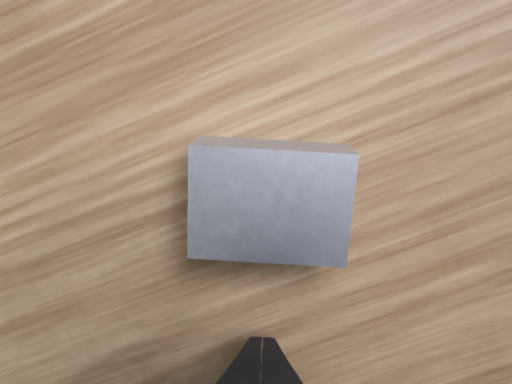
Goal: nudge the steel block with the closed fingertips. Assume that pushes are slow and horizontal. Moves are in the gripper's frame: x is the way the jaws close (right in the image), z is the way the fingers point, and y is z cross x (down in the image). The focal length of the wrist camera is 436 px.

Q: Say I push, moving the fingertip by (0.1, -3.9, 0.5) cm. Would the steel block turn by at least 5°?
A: No.

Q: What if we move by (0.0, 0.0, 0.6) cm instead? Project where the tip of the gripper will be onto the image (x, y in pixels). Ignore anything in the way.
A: (262, 330)

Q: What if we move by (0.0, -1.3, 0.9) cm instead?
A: (263, 287)
